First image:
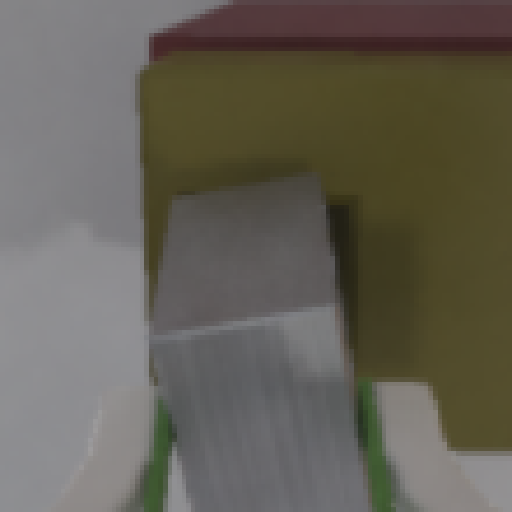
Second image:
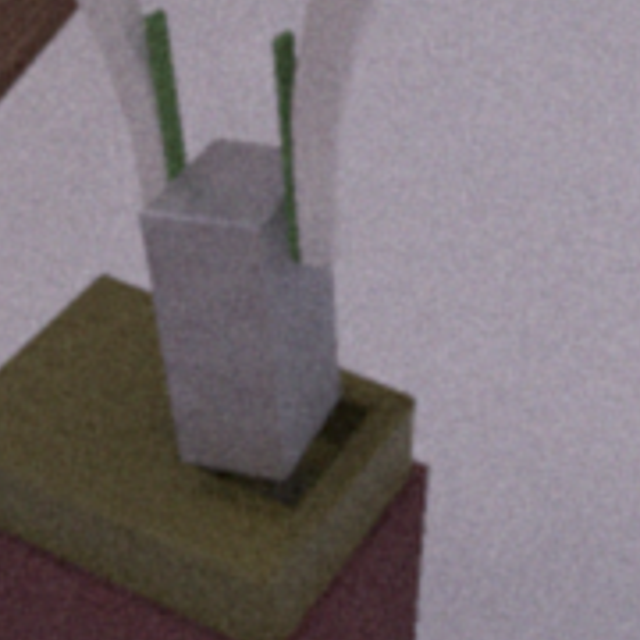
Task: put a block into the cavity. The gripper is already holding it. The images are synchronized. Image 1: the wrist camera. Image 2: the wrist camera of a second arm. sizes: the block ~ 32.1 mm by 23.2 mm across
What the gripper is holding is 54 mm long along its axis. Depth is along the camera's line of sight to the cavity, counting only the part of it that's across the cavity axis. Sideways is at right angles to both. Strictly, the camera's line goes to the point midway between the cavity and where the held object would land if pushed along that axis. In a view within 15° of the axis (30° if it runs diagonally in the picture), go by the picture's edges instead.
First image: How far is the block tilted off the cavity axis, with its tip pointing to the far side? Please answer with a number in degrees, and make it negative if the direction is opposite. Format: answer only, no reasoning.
-3.1

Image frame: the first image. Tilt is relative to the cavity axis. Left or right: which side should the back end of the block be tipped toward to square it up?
Left

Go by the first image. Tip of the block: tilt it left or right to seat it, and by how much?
Right by 9.4°

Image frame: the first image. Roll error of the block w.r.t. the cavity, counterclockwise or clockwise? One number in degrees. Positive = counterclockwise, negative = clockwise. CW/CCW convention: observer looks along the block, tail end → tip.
9.8

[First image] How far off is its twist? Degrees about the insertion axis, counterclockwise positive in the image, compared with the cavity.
+9.8

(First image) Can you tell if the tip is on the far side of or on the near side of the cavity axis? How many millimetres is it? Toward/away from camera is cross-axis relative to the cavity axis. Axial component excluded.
6.2 mm to the near side

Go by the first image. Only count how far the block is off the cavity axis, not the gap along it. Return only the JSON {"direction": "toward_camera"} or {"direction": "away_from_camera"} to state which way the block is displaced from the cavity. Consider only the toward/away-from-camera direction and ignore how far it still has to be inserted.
{"direction": "toward_camera"}

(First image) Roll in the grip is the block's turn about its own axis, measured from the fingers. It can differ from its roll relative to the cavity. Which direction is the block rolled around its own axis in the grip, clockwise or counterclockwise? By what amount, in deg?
9.8 degrees counterclockwise
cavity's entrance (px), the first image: (268, 309)
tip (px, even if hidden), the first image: (264, 278)
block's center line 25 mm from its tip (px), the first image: (265, 342)
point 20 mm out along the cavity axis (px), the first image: (252, 346)
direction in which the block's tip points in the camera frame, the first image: [-0.02, -0.46, 0.89]
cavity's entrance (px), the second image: (281, 428)
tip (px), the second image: (263, 429)
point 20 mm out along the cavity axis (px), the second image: (277, 356)
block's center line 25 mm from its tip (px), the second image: (251, 322)
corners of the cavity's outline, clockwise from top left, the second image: (272, 361), (372, 401), (290, 501), (186, 456)
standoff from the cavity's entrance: 5.2 mm
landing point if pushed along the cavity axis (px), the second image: (264, 447)
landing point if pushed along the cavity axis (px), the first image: (268, 270)
